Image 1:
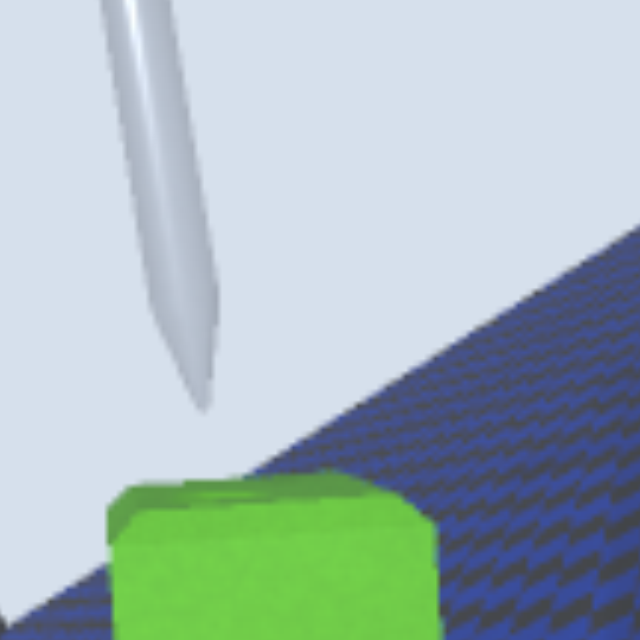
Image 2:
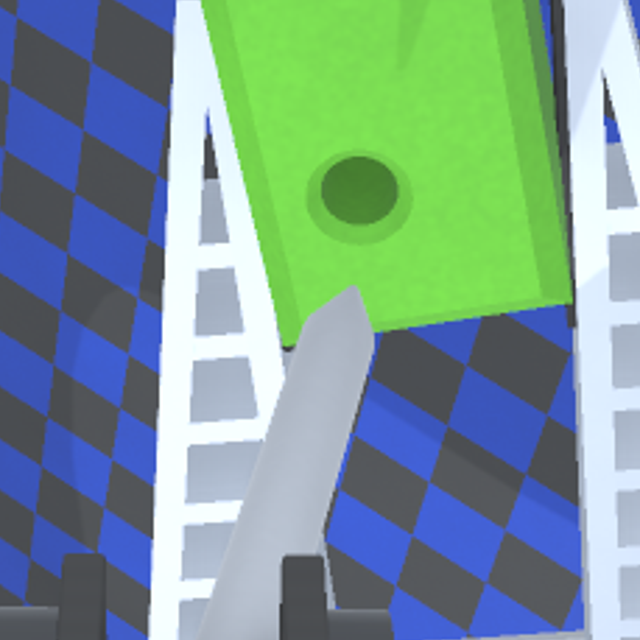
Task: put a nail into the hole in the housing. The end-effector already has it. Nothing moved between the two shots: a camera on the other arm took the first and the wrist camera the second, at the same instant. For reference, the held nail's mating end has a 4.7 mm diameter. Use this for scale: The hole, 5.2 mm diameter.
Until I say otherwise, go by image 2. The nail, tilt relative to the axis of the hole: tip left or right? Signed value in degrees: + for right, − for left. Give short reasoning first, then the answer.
Tip at (353, 290)
30 mm back along its center line: (278, 527)
If it were straight, that would be at (340, 560)
The difference has a component of 62.5 px left
At about 17.94 px/mm, that's 62.5 / 17.94 = 3.5 mm
Its tail end leans asin(3.5 / 30) = 7° that way, so its tip points right
So: 7

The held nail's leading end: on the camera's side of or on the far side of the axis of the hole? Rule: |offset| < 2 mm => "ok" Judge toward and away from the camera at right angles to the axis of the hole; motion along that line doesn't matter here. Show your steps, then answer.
Image 2: tip at (353, 290), hole at (359, 198)
Image 1: tip at (203, 410), hole at (218, 495)
Let g be the gap along the axis, d the offset away from image 2's camera, and s the offset to the right in image 2
s ≈ -0.1 mm
In image 2 it looks 6.0 mm out along the axis: 0.47 g + 0.88 d = 6.0
In image 1 it looks 5.7 mm out along the axis: 1.0 g - 0.07 d - 0.01 s = 5.7
Solving: g = 6.0 mm, d = 3.6 mm
So: Far side

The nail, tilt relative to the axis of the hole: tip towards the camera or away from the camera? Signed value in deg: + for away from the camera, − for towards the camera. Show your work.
If it were straight, the nail would be seen about 30° from end-on
It's seen about 27° from end-on
Its tail end leans 30 - 27 = 3° towards the camera, so its tip points away from the camera
So: 3
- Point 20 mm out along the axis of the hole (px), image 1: (201, 203)
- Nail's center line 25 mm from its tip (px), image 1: (142, 45)
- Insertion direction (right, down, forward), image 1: [0.06, 1.00, 0.00]
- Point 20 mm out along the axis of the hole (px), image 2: (351, 356)
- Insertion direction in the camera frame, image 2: [0.05, -0.57, 0.82]
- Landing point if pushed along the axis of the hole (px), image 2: (355, 245)
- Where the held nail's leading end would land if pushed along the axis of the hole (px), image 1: (208, 499)
